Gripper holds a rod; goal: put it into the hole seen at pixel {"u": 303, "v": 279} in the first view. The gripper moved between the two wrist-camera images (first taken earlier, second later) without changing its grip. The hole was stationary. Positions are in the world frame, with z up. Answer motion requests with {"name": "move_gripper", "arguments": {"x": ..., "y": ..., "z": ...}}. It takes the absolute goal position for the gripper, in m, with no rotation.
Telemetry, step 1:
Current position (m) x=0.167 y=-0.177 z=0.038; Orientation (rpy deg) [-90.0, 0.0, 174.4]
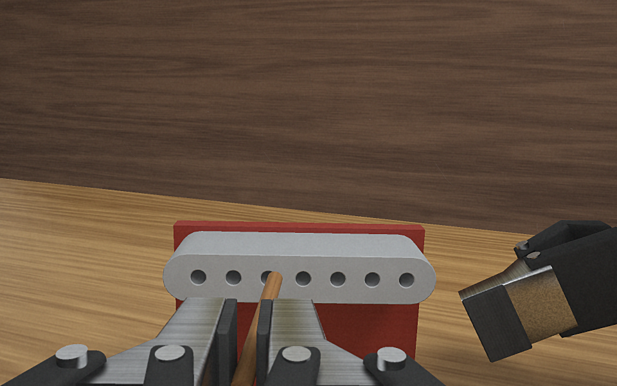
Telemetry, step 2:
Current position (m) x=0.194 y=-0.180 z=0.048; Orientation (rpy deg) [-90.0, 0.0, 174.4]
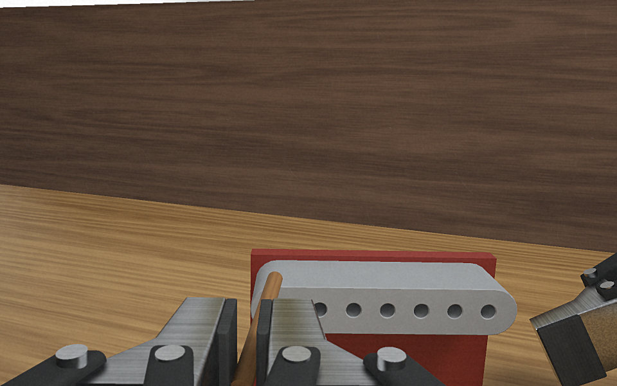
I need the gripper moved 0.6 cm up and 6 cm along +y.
{"name": "move_gripper", "arguments": {"x": 0.194, "y": -0.120, "z": 0.054}}

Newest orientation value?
[-90.0, 0.0, 174.4]

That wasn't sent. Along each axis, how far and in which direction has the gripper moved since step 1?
x=0.027 y=-0.003 z=0.010
